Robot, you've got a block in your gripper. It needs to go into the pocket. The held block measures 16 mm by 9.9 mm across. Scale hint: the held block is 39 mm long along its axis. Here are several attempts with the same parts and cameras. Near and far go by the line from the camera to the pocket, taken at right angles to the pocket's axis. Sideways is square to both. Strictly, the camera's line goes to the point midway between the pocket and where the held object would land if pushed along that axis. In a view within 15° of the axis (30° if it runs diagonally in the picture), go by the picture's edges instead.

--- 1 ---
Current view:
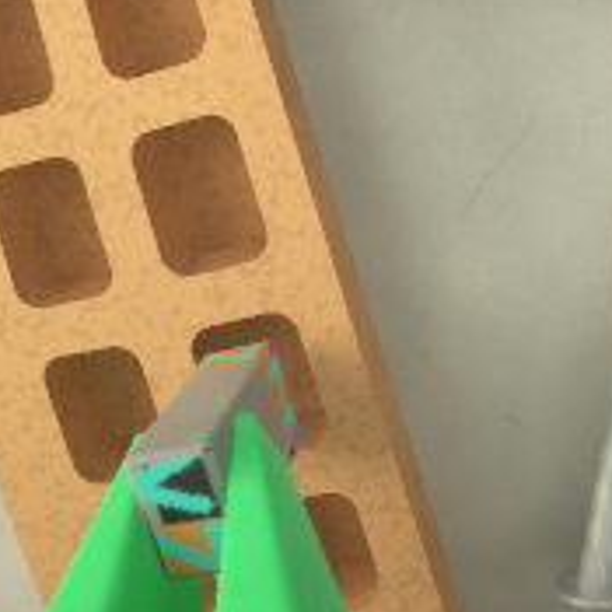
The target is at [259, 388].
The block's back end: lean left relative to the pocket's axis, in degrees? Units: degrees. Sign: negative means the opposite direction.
0

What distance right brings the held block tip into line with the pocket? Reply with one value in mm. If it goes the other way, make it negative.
0.0

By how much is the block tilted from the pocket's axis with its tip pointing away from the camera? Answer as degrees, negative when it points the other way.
0

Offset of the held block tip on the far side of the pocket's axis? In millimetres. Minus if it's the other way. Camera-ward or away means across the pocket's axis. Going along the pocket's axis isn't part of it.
0.0
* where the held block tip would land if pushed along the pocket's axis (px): [259, 388]
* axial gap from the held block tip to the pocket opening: 3.2 mm

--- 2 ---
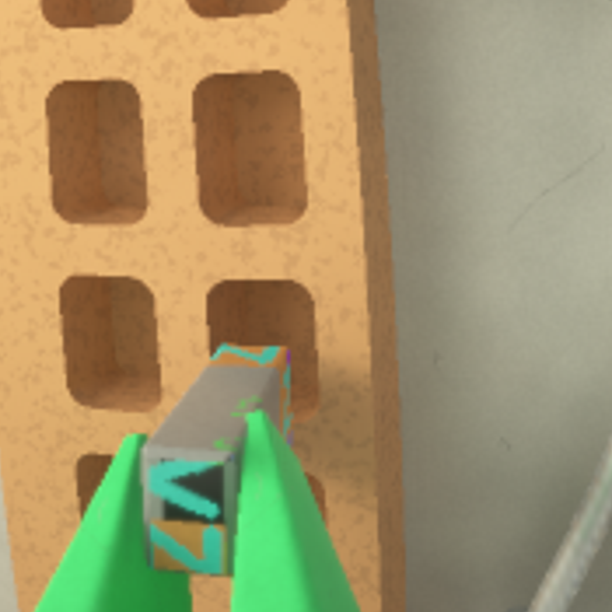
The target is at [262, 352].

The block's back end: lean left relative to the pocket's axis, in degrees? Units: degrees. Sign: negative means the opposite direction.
-7

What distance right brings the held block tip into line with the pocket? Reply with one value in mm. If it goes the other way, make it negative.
-0.2

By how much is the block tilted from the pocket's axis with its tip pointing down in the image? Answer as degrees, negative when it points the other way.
0

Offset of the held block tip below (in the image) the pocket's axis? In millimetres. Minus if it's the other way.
5.7
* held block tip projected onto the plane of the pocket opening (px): [263, 388]
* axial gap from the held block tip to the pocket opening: 3.1 mm

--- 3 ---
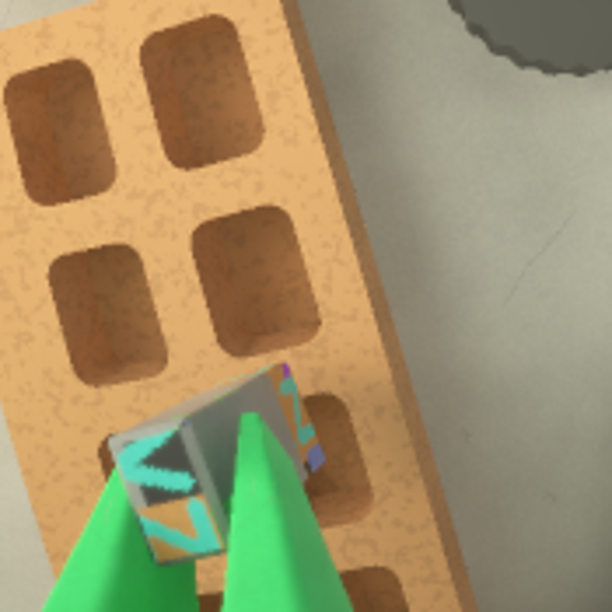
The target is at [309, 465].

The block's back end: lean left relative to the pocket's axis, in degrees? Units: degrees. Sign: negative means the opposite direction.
6

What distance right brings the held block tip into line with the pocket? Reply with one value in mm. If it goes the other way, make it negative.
7.5

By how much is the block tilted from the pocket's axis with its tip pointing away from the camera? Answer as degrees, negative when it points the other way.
0

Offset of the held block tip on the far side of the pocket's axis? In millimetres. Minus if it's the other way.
-7.3
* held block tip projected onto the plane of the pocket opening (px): [287, 404]
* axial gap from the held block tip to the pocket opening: 8.8 mm

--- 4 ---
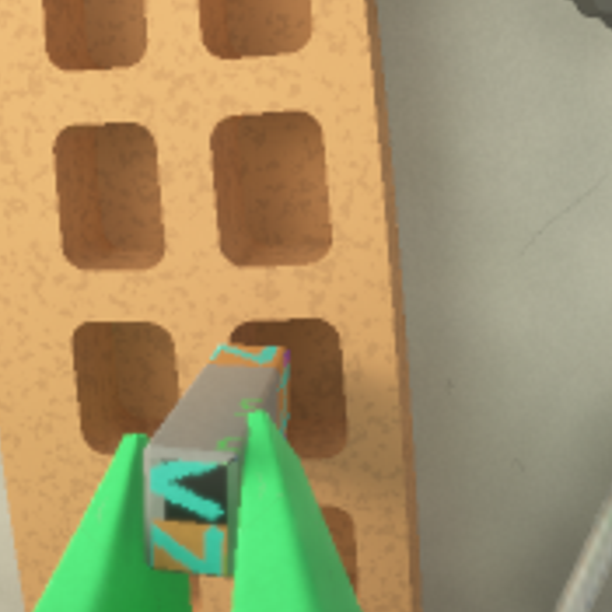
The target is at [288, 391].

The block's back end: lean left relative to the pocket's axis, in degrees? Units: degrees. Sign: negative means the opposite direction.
-2

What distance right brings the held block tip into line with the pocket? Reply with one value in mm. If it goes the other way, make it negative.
3.9

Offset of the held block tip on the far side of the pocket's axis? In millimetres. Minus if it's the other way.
2.1
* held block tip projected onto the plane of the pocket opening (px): [257, 389]
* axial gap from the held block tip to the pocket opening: 2.5 mm

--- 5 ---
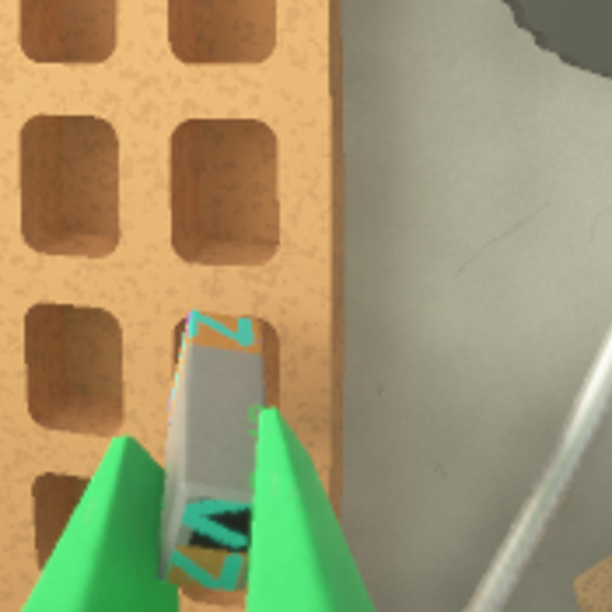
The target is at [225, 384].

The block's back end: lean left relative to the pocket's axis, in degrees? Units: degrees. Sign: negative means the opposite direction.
-18

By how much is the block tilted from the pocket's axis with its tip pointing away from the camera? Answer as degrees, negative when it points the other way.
-6

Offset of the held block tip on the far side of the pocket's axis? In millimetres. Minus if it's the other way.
-6.3
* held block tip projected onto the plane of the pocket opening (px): [227, 340]
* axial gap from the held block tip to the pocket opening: 8.5 mm

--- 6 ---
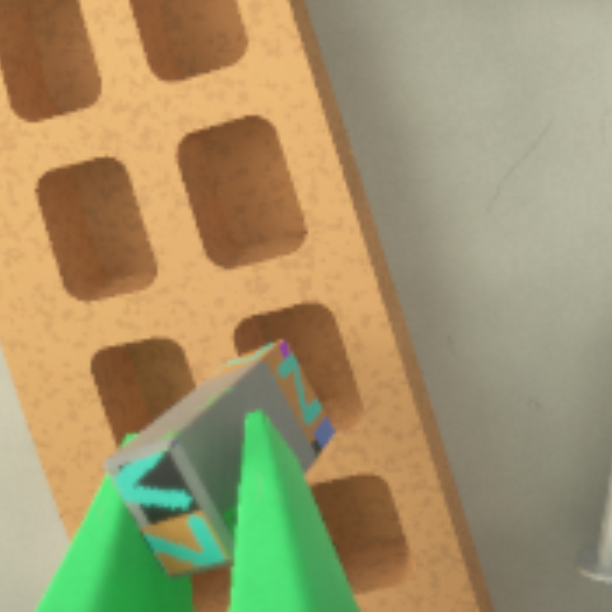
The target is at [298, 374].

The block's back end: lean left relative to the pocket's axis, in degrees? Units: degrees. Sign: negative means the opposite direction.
8

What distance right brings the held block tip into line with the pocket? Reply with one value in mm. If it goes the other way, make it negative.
0.7

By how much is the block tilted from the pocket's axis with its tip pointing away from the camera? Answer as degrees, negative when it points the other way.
-3

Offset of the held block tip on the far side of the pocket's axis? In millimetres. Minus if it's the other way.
-0.8
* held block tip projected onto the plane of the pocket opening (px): [295, 368]
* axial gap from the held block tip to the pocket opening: 12.7 mm

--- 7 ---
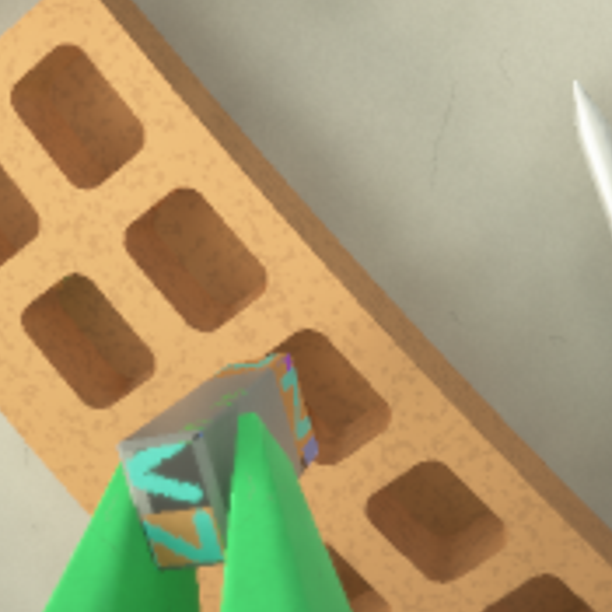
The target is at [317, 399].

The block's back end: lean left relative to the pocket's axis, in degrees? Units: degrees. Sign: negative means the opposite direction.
7

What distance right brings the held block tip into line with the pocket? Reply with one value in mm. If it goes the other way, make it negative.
5.6

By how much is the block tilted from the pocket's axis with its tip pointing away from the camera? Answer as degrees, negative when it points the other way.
2

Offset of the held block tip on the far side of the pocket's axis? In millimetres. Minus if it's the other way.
-3.7
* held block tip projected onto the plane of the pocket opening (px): [292, 367]
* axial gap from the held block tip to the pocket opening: 18.6 mm

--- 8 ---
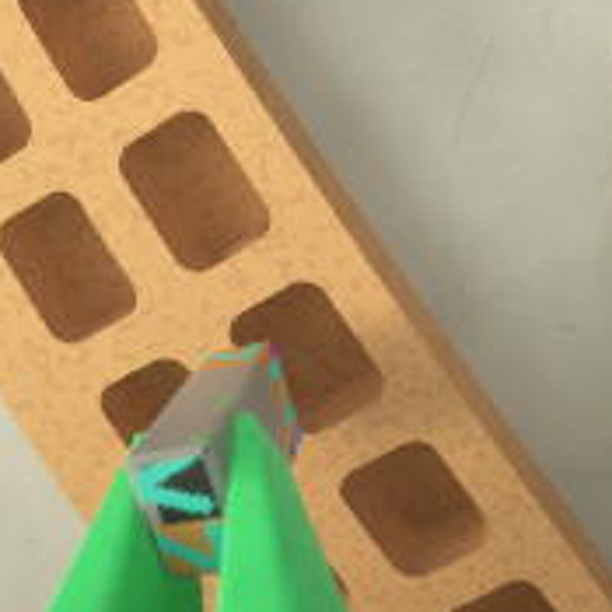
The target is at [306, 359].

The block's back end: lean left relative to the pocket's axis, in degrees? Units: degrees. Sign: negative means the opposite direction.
0

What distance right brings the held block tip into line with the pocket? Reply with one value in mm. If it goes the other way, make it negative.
4.2

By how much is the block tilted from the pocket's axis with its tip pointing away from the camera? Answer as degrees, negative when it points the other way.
0

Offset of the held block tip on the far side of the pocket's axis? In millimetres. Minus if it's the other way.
6.0
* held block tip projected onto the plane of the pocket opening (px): [263, 381]
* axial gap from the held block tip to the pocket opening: 6.1 mm
